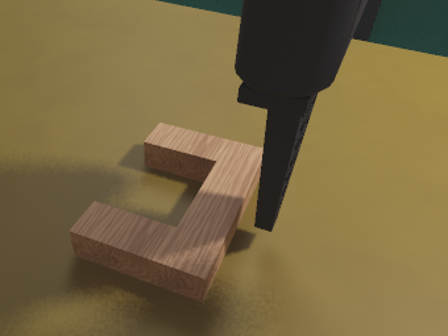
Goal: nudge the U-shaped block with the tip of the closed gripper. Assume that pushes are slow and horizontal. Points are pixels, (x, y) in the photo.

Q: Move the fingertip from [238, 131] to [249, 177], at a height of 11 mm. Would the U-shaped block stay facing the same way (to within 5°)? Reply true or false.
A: false
